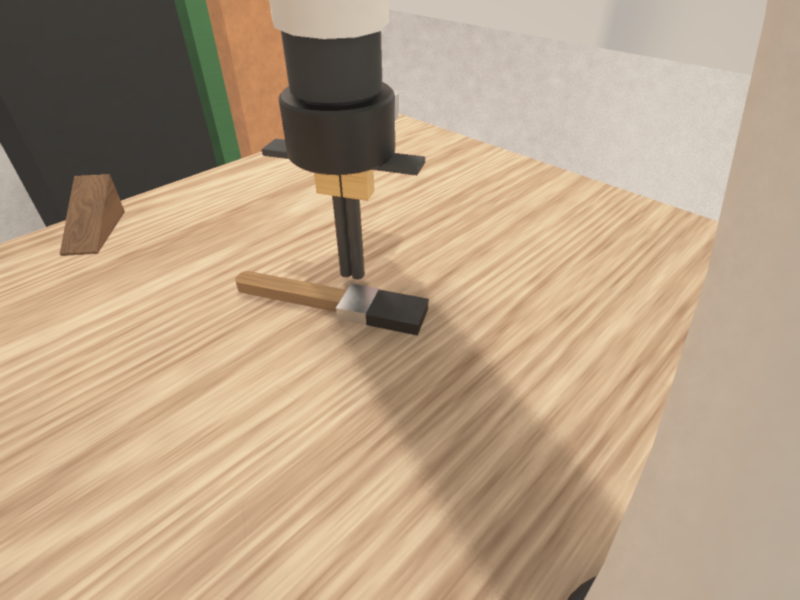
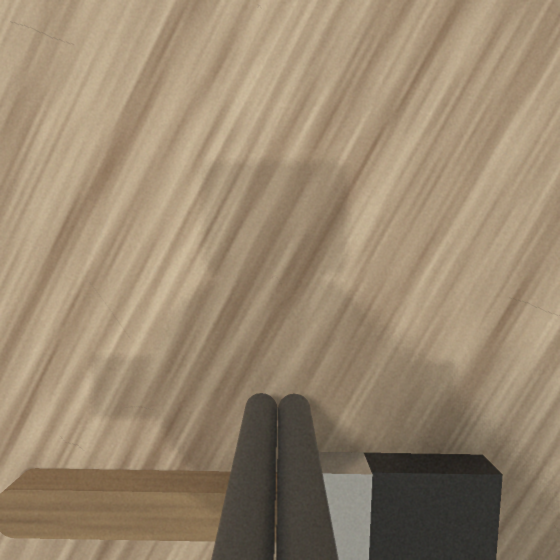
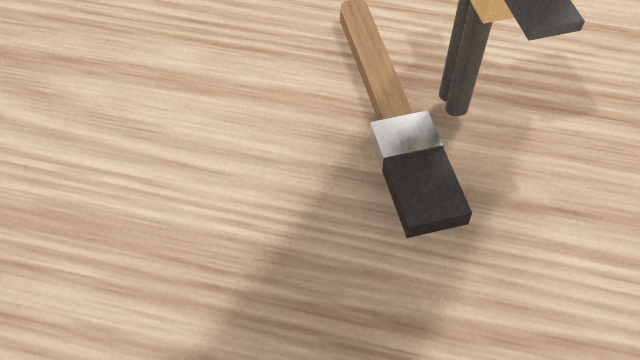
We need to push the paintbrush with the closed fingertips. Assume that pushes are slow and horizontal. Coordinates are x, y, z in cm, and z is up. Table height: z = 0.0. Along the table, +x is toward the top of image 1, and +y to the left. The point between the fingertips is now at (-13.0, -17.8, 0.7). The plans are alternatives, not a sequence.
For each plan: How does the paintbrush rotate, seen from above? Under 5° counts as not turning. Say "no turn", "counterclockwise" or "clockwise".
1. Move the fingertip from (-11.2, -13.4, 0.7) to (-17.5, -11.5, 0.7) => counterclockwise
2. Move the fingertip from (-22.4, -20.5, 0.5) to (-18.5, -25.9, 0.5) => counterclockwise
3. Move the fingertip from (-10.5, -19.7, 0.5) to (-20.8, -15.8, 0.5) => clockwise
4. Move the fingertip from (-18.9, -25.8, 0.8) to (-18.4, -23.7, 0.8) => no turn
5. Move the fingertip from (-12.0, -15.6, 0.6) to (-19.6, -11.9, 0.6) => counterclockwise
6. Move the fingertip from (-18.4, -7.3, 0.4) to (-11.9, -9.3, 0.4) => clockwise
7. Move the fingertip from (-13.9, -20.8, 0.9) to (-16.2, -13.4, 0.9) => counterclockwise
